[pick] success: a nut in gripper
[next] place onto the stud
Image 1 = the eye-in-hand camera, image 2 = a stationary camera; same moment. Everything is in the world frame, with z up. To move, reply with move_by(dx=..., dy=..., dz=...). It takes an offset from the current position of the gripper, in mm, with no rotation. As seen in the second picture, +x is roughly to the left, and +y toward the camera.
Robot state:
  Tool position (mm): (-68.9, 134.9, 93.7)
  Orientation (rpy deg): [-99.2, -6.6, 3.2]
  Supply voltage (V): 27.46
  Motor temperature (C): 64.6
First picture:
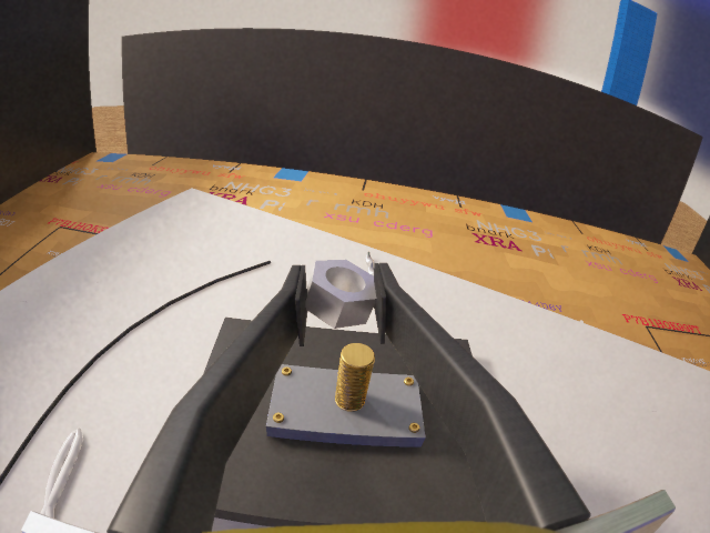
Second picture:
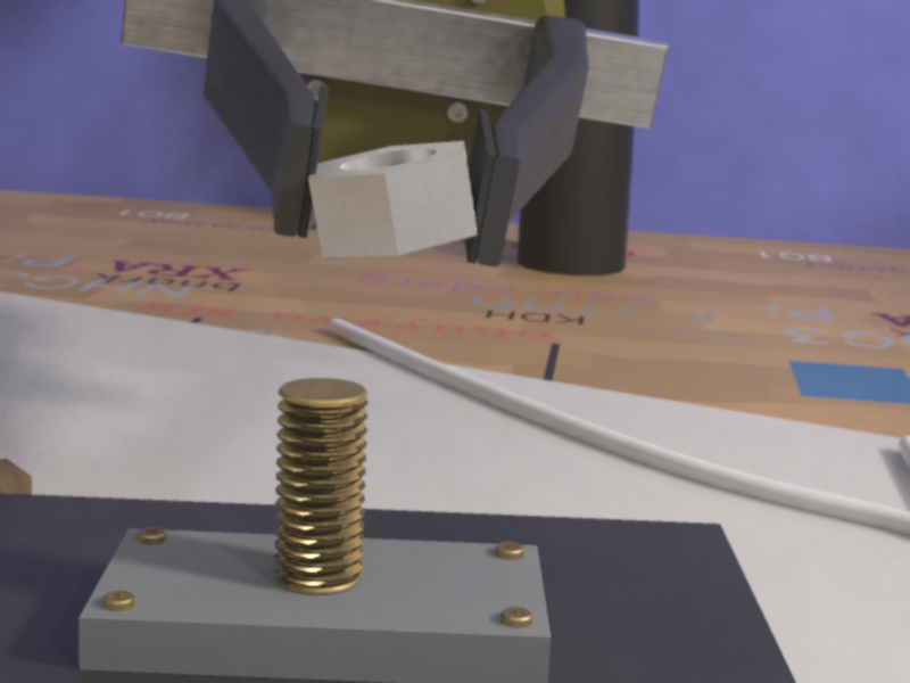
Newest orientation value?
[-99.2, -6.6, 3.2]
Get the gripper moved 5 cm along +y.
move_by(dx=0.0, dy=50.0, dz=0.0)
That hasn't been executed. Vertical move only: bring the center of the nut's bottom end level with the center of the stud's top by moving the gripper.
move_by(dx=0.0, dy=0.0, dz=-27.0)
